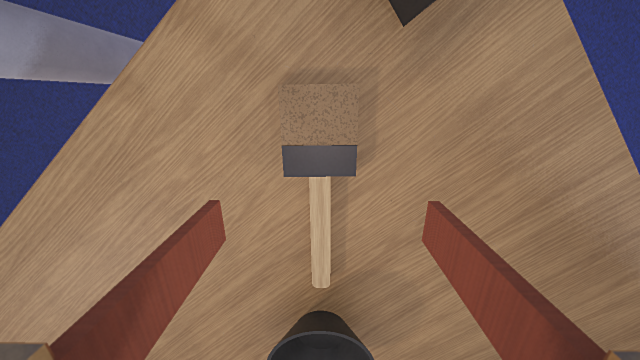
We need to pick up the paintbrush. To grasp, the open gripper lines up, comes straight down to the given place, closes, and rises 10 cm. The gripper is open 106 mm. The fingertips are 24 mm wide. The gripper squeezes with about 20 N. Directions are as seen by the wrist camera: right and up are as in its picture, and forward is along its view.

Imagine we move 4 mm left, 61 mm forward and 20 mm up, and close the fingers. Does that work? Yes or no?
No

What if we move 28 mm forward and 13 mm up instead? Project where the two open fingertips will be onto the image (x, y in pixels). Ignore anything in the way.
[241, 192] and [405, 193]

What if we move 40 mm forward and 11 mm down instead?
[246, 226] and [398, 227]

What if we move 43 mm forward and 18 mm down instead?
[248, 235] and [397, 236]

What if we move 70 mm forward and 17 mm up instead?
[258, 184] and [386, 185]

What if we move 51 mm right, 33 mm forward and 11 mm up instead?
[320, 195] and [479, 195]

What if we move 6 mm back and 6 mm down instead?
[219, 233] and [430, 234]

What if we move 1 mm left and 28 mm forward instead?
[240, 212] and [403, 213]
